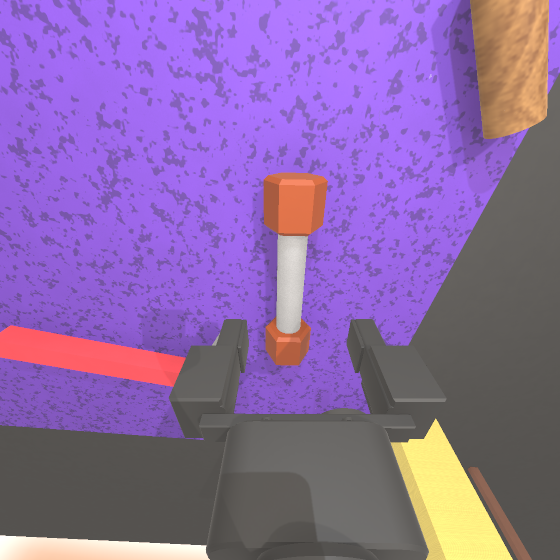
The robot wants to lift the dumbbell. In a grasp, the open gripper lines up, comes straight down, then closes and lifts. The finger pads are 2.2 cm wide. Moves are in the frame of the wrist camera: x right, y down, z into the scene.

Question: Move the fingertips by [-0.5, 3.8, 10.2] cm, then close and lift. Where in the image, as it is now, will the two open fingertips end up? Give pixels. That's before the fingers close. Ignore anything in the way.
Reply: [256, 346] and [317, 346]

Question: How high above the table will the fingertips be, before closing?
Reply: 1.4 cm

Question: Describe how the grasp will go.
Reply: It swings in the fingers, since they grip too far from its center of mass.

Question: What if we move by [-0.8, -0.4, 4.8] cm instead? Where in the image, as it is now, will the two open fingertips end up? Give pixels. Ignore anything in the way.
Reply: [245, 315] and [322, 315]

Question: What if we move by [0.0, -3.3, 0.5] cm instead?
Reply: [248, 282] and [346, 282]
